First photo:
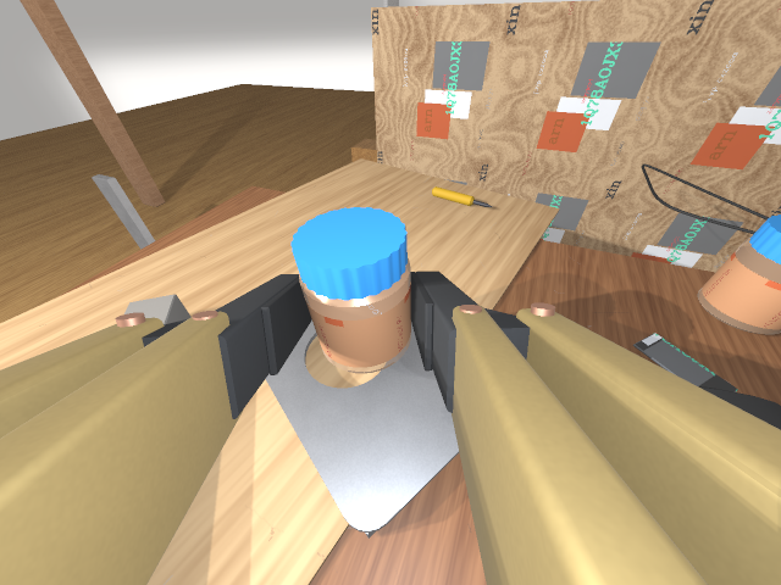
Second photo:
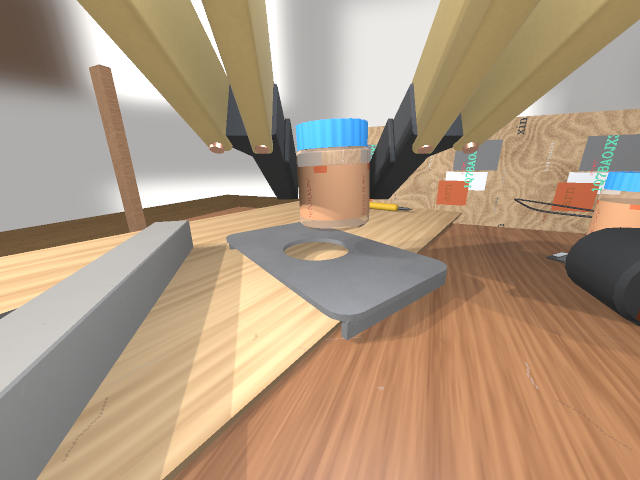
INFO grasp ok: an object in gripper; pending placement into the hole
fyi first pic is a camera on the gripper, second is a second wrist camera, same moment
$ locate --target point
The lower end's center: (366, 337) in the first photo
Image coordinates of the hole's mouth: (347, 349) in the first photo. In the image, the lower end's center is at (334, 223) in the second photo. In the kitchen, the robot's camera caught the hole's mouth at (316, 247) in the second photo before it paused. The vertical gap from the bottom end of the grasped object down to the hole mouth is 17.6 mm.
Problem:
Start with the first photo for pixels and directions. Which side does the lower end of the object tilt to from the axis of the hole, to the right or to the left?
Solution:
Right

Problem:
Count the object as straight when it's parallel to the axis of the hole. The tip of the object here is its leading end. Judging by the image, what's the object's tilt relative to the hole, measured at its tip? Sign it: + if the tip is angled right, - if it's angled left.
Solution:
2°

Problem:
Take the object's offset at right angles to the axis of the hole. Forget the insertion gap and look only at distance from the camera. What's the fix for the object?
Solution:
Move it away from the camera.

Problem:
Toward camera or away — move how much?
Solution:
8.3 mm away from the camera.

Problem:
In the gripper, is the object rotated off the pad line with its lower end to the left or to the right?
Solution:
Right

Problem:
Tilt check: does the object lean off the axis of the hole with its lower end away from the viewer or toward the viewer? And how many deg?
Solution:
Toward, 1°

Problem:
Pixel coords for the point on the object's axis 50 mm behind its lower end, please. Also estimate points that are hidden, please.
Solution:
(350, 242)

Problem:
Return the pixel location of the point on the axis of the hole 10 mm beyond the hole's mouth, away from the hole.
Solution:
(344, 337)

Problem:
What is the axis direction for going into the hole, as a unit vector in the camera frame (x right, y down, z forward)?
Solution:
[0.02, 0.73, 0.68]

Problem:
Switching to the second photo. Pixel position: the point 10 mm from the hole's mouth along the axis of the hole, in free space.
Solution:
(316, 232)

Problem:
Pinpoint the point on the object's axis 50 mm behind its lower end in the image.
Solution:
(331, 131)

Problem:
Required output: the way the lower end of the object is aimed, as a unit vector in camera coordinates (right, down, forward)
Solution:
[0.05, 0.95, 0.30]

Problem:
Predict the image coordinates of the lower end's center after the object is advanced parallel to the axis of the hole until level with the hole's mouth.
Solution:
(334, 251)

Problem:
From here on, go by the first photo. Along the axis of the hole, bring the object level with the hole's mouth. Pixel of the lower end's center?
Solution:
(369, 360)

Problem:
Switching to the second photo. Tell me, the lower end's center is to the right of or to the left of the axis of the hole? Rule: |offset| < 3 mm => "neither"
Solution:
Right

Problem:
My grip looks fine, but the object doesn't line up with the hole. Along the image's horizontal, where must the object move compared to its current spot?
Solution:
To the left of it.
